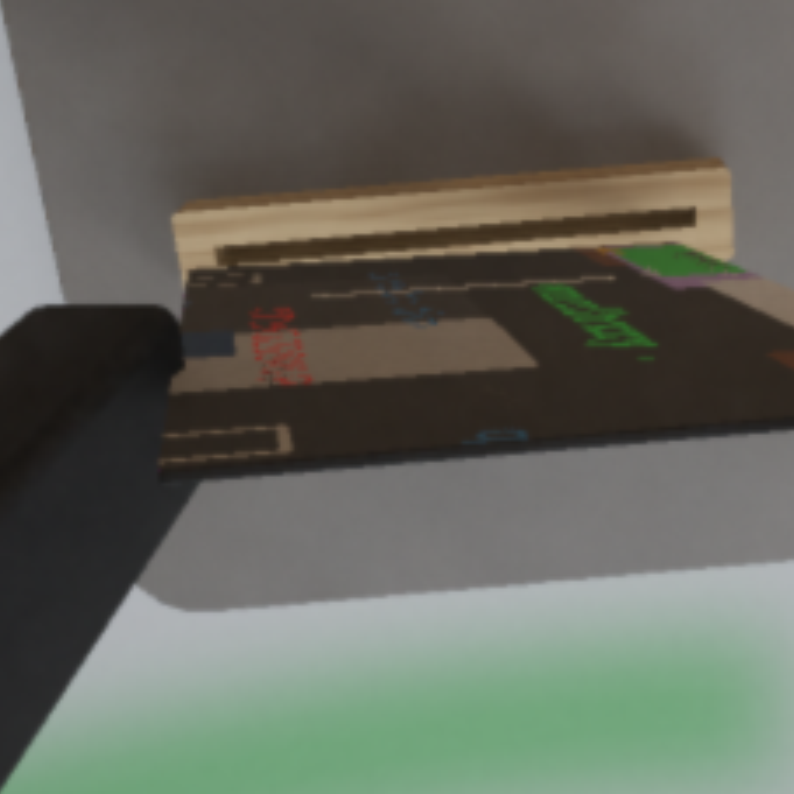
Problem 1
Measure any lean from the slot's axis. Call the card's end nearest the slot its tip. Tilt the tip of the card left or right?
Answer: Right
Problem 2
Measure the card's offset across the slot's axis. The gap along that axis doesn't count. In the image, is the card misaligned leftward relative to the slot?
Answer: Yes
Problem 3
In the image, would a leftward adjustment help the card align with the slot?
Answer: No
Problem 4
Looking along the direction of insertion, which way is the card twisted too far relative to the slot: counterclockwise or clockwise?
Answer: clockwise
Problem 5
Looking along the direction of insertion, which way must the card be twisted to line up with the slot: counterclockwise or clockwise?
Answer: counterclockwise
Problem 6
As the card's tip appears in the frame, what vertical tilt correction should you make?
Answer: Tip tilted up
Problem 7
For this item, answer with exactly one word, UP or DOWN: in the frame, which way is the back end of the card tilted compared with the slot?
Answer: UP
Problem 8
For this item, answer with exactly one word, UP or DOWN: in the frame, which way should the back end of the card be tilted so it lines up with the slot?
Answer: DOWN
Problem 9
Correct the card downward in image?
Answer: No
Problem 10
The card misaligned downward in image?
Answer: Yes
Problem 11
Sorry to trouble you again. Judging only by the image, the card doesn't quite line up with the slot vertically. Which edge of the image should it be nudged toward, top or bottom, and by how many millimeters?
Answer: Top, 0.8 mm
